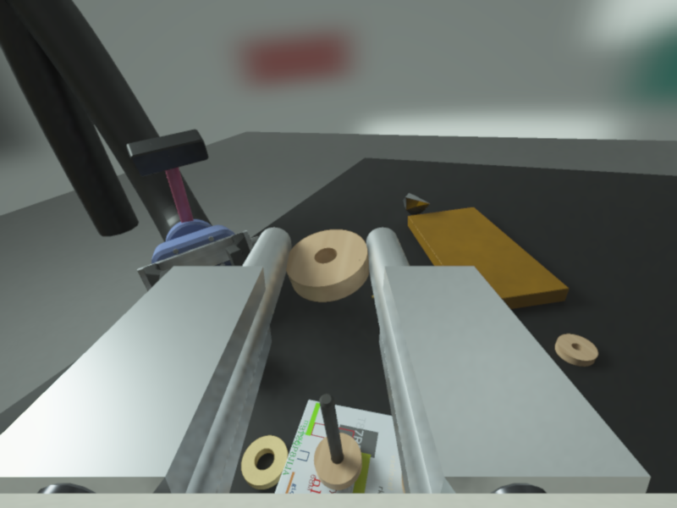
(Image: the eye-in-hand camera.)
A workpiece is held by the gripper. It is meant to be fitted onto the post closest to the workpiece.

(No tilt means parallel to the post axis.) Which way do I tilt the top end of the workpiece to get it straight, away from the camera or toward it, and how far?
Away from the camera, 7 degrees
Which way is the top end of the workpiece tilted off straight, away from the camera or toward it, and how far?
Toward the camera, 7 degrees
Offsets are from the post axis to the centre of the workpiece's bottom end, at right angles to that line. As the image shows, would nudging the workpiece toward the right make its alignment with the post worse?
Yes
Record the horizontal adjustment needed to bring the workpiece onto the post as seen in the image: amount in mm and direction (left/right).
9.6 mm left
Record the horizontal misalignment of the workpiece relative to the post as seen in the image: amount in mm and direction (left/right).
9.6 mm right
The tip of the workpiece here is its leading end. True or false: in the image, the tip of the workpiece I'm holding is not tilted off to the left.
True
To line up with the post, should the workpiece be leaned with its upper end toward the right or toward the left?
Its upper end should be leaned toward the right.
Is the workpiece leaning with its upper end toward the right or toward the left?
Its upper end is leaning toward the left.
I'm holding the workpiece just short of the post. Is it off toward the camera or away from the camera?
It's off toward the camera.
